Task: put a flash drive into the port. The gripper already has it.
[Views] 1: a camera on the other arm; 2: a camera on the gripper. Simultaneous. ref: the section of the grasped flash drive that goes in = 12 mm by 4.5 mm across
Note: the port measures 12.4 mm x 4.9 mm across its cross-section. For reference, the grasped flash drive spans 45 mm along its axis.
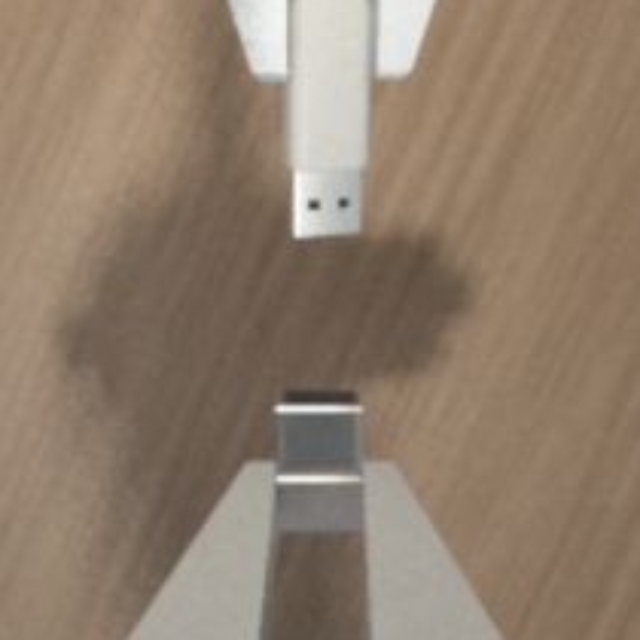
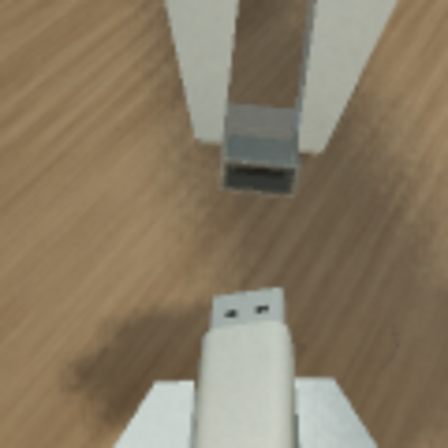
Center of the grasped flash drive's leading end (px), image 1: (324, 231)
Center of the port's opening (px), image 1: (319, 398)
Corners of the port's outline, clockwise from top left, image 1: (285, 392), (355, 392), (355, 404), (283, 404)
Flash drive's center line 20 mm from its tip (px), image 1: (326, 119)
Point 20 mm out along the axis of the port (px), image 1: (319, 289)
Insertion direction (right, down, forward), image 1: [0.00, 0.97, 0.22]
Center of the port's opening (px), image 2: (258, 178)
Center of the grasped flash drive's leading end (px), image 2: (249, 302)
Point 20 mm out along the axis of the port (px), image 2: (259, 238)
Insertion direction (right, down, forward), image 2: [-0.01, -0.40, 0.92]
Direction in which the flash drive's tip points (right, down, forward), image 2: [0.01, -0.37, 0.93]
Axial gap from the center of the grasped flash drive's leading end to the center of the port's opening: 27.8 mm
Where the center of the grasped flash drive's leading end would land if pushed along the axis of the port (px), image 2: (250, 213)
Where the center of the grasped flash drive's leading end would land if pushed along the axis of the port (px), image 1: (325, 378)
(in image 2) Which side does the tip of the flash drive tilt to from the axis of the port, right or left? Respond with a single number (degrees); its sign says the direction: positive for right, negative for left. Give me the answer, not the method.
1
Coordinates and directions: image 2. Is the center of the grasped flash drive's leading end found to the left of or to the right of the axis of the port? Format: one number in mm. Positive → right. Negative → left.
-1.7
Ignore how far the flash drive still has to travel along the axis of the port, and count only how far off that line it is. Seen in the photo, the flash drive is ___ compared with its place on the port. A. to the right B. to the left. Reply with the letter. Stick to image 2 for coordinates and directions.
B
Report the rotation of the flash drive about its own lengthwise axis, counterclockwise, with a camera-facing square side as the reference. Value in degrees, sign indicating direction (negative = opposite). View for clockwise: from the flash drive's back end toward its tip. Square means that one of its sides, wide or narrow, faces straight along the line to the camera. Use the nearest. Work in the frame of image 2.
12
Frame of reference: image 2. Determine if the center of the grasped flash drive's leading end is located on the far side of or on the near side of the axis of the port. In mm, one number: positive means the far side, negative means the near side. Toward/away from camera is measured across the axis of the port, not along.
7.7
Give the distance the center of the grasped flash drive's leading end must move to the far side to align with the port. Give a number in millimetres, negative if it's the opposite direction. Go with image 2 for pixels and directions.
-7.7
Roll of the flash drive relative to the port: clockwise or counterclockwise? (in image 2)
Counterclockwise
